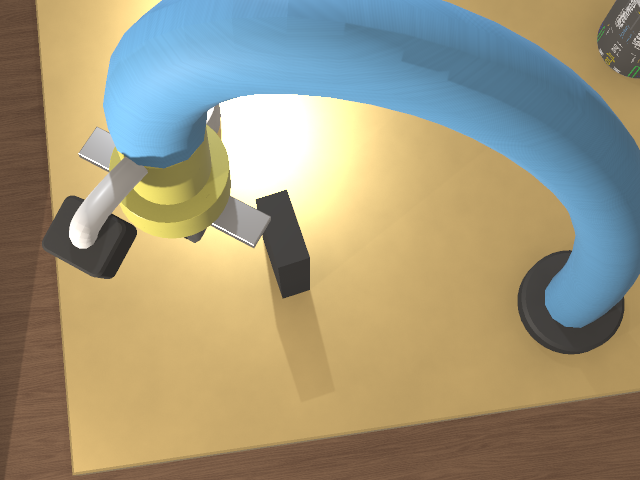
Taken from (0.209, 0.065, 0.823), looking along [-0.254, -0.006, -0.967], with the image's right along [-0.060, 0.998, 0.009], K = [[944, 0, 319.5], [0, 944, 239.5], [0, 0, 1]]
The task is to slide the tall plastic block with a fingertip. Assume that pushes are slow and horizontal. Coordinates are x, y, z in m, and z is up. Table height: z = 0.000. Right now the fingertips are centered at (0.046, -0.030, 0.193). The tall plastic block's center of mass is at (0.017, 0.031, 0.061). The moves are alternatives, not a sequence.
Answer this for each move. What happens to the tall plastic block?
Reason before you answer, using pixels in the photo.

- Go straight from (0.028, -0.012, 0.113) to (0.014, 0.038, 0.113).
Center of mass: (284, 247)
Path: (226, 241) to (291, 228)
The push is 0.113 m up, and the edge of the base is 0.013 m past the center of mass.
Tipping takes table friction over about 0.1, and most tables have more.
Answer: It starts to tip over.

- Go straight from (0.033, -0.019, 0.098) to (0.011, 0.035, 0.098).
Center of mass: (284, 247)
Path: (218, 251) to (288, 229)
The push is 0.098 m up, and the edge of the base is 0.013 m past the center of mass.
Tipping takes table friction over about 0.1, and most tables have more.
Answer: It starts to tip over.
